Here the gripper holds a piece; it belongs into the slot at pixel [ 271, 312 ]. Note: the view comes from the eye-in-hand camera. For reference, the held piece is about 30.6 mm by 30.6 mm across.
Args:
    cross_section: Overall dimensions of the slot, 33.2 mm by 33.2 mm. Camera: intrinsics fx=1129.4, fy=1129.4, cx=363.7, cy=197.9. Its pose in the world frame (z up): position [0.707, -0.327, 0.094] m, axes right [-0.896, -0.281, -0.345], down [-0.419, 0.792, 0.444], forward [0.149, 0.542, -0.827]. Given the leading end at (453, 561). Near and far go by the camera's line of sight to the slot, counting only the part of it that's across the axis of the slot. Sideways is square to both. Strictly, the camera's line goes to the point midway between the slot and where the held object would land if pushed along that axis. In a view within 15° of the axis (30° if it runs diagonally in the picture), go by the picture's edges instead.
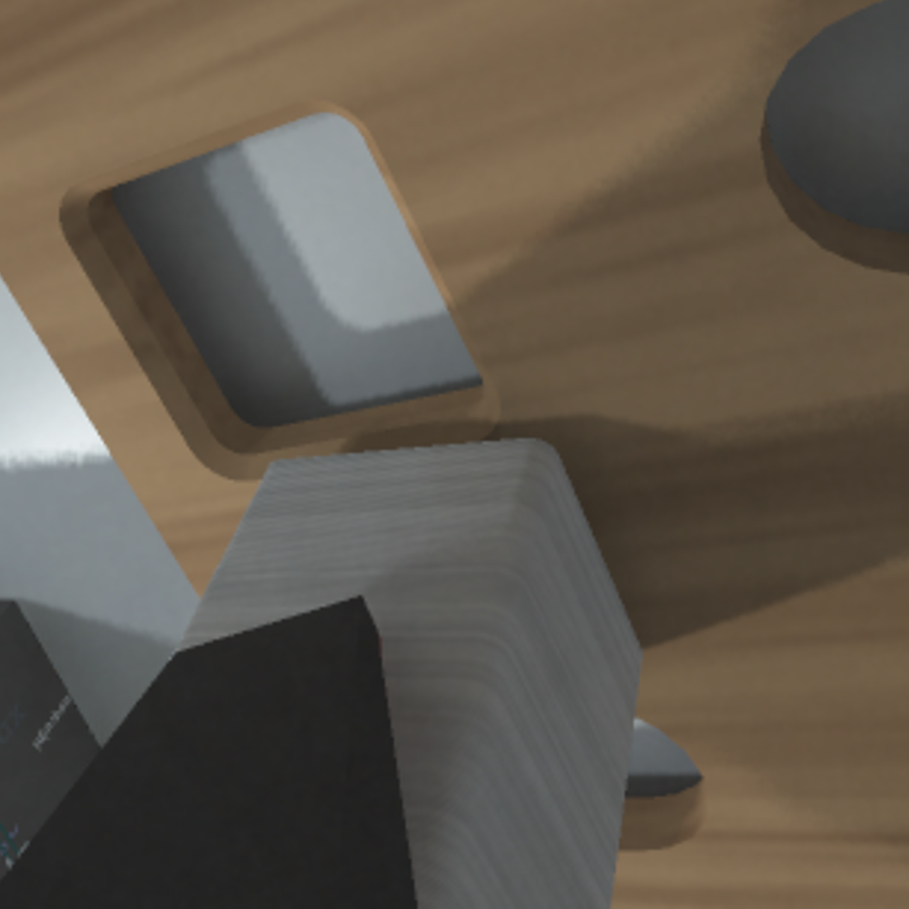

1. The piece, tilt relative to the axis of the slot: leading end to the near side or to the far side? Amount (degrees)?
4.3° to the near side
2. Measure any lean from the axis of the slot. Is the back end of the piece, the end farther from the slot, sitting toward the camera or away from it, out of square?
Away from it
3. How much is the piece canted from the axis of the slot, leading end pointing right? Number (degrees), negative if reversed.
-4.4
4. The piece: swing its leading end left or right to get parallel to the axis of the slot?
right
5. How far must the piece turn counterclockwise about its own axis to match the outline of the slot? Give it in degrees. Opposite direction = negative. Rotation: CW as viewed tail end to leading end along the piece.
5.3
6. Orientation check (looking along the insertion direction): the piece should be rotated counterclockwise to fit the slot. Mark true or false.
True
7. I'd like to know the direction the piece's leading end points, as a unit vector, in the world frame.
[0.07, -0.08, -0.99]
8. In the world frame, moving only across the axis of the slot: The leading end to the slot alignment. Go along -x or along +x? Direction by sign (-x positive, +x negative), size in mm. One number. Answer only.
-26.2
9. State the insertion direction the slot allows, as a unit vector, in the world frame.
[0.00, 0.00, -1.00]
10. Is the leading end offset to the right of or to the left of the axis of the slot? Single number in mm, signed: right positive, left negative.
27.5
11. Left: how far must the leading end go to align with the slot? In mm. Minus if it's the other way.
27.5
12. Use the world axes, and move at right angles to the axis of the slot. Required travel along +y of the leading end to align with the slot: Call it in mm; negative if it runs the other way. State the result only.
-16.3
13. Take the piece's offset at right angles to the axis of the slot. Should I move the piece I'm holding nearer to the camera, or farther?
I should move it nearer.
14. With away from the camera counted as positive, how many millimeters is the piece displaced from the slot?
14.0 mm
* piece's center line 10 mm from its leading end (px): (427, 646)
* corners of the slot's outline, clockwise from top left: (64, 208), (337, 111), (491, 421), (218, 471)
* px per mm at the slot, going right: 10.2
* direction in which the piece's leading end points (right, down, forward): [0.30, -0.54, 0.79]
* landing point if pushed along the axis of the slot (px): (460, 542)
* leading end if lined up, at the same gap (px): (259, 327)
